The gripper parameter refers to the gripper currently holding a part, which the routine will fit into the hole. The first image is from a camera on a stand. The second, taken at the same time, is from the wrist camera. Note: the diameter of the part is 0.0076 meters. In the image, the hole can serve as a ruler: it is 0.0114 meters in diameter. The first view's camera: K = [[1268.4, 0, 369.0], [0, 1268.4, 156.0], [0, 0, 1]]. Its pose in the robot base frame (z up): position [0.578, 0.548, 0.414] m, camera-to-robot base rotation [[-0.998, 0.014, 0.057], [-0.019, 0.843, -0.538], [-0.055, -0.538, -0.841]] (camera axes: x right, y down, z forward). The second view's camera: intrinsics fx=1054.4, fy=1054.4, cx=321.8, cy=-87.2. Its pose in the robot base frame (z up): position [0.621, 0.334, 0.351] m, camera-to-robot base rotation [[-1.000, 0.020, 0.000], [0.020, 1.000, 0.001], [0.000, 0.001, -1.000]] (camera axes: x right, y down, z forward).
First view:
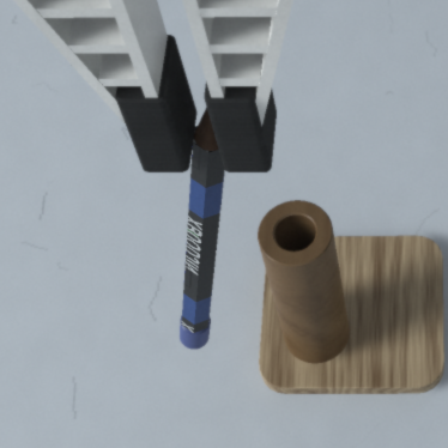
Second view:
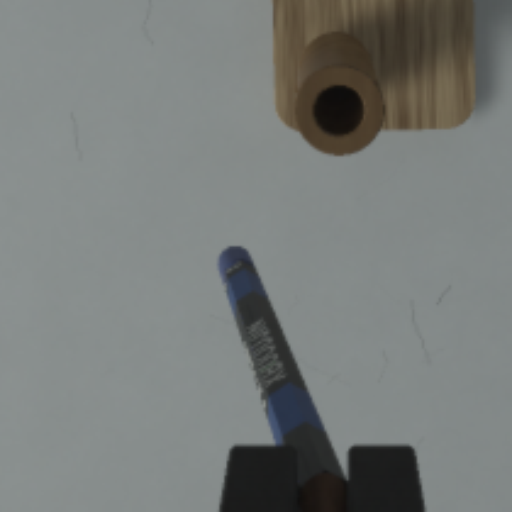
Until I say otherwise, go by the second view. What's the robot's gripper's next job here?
Swing the part's back end 12° left, pivoting on its leading end. Shift the part 23.6 mm right and 33.1 mm up in the image. Then guide it straight in.
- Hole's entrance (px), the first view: (295, 232)
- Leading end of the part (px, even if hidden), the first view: (194, 337)
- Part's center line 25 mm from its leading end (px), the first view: (197, 295)
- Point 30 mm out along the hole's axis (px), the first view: (282, 174)
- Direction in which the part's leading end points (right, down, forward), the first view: [-0.15, 0.52, 0.84]
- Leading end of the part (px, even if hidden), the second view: (234, 261)
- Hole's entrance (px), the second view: (339, 110)
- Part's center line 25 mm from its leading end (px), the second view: (249, 302)
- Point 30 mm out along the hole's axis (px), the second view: (341, 138)
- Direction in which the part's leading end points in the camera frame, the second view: [-0.20, 0.00, 0.98]
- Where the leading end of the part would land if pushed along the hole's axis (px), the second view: (235, 256)
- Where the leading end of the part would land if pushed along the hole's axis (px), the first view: (196, 342)

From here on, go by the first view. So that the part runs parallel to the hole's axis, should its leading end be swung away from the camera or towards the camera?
Towards

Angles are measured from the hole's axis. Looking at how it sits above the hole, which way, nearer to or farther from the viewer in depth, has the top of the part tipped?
Toward the viewer

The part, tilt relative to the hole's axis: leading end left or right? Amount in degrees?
11° left
